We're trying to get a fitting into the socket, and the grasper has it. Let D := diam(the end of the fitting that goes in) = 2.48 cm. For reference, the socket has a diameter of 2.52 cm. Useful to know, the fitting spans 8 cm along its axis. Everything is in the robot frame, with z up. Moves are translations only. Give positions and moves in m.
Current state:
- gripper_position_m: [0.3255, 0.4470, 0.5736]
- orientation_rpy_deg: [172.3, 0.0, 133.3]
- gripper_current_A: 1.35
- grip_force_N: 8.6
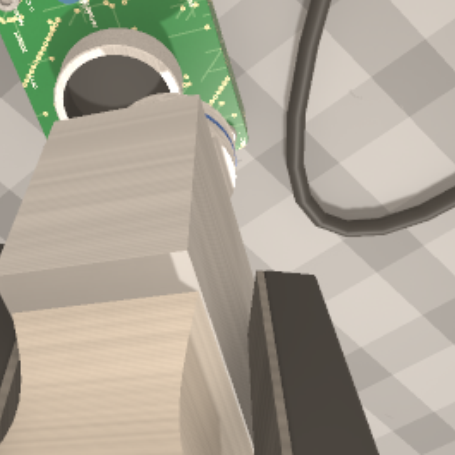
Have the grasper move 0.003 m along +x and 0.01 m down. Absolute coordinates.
[0.3285, 0.4470, 0.5636]
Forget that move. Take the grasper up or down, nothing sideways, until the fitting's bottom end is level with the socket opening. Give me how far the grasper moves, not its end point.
[0.0000, 0.0000, -0.0192]
